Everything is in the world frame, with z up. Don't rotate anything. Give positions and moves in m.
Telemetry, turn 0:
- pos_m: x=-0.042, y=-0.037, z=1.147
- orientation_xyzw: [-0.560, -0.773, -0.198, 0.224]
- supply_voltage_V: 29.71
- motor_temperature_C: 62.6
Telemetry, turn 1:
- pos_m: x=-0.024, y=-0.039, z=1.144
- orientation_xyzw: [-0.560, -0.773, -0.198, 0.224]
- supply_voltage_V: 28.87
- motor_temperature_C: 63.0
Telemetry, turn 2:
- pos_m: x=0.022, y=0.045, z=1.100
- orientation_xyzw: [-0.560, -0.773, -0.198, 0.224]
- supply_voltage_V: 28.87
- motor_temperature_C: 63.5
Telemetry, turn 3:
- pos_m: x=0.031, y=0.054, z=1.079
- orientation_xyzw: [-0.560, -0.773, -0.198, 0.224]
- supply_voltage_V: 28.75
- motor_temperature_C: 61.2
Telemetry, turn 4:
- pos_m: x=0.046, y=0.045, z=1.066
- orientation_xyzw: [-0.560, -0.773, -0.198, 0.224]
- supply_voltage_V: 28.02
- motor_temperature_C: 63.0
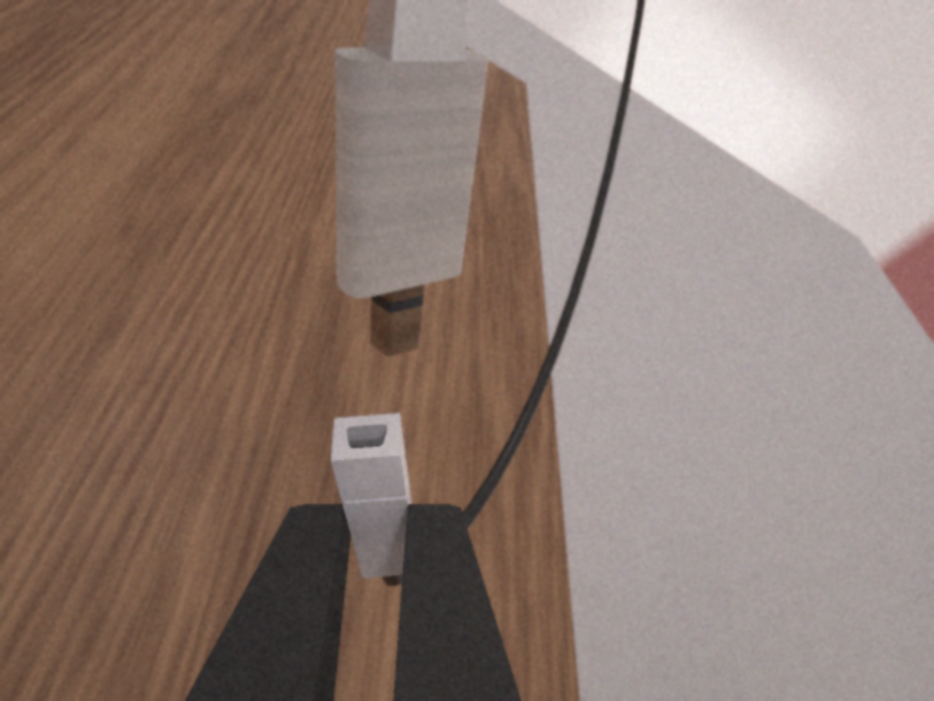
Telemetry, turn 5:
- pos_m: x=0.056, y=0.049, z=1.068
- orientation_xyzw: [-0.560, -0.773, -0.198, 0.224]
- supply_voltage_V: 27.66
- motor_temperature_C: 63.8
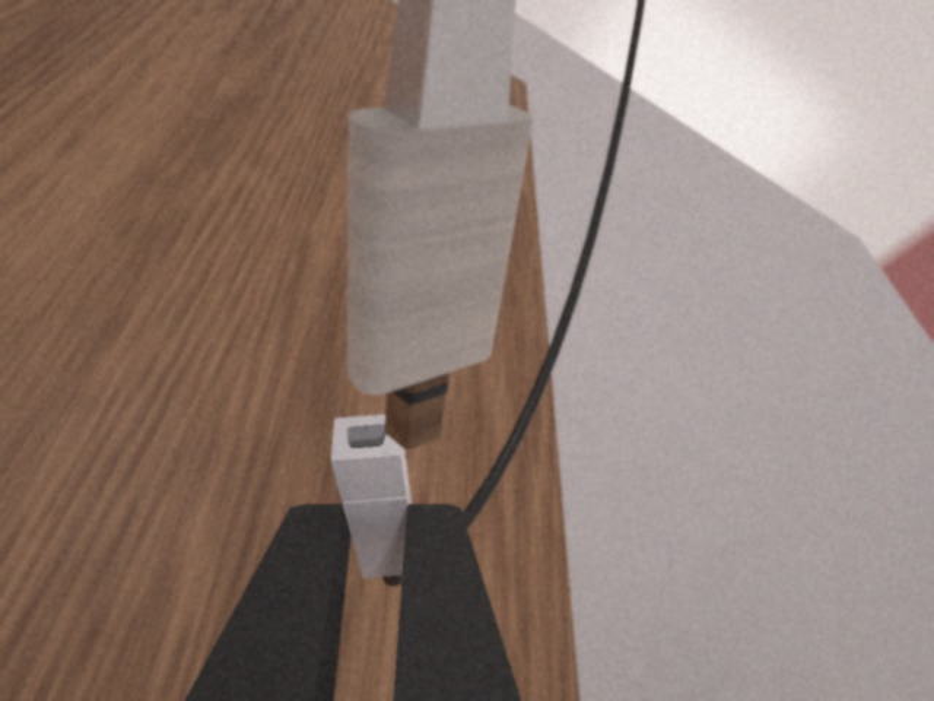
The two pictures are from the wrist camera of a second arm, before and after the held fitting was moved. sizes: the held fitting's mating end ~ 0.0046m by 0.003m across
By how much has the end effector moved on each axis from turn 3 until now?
x=0.025, y=-0.005, z=-0.011
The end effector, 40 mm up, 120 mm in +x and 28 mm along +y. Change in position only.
x=0.120, y=0.028, z=0.040
